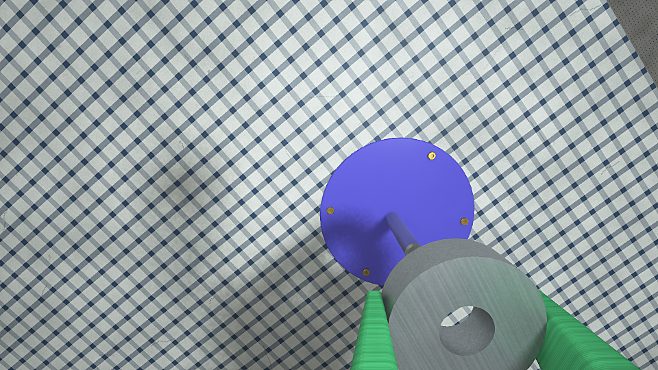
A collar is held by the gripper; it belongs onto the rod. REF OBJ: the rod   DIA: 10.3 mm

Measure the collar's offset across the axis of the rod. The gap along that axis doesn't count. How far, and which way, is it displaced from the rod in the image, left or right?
3.2 mm left
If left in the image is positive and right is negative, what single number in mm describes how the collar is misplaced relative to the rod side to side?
+3.2 mm
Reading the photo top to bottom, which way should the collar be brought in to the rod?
Toward the bottom
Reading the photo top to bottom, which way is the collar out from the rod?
Toward the top
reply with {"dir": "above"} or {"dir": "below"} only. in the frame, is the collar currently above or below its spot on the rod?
{"dir": "above"}
